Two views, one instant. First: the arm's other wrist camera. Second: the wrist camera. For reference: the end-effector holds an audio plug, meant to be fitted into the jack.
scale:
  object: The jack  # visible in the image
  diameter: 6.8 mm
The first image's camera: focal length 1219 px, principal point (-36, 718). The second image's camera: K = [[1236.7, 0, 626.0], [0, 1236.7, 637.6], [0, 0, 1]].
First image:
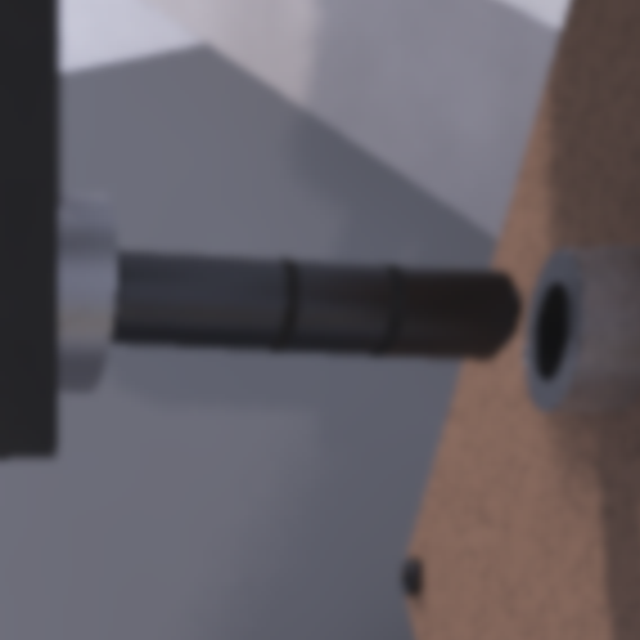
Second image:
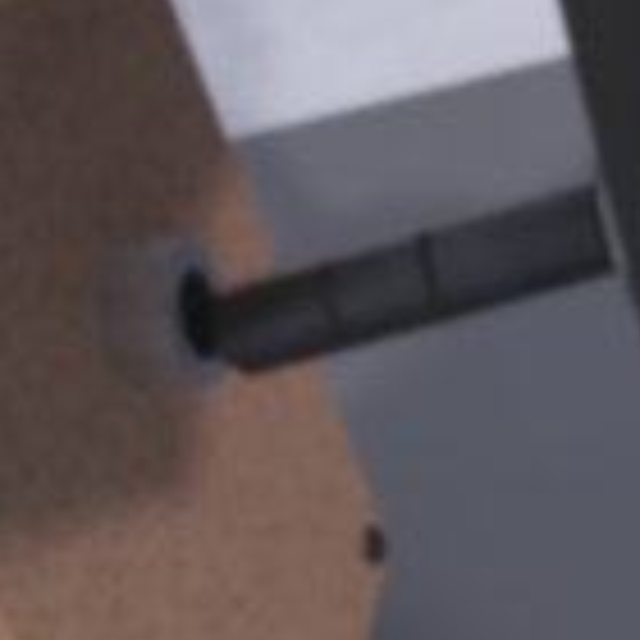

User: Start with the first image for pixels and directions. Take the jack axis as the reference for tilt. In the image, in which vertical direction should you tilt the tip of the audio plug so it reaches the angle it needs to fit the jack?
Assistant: Up
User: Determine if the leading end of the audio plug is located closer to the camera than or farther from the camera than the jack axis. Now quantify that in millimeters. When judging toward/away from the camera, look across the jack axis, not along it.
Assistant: farther, 2.3 mm
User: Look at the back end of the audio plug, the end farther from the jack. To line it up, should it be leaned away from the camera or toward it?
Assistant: Away
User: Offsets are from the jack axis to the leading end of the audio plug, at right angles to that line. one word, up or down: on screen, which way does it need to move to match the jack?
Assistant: down
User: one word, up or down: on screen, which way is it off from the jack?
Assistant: up
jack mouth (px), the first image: (552, 331)
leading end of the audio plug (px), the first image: (505, 316)
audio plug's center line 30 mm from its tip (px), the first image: (95, 296)
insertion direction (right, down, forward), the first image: [1.00, 0.00, -0.09]
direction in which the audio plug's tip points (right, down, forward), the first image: [0.99, 0.01, 0.10]
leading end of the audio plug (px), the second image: (226, 338)
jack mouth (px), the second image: (200, 315)
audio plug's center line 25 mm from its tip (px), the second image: (548, 244)
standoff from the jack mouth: 2.6 mm
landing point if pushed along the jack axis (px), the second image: (193, 341)
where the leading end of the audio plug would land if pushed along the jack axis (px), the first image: (542, 315)
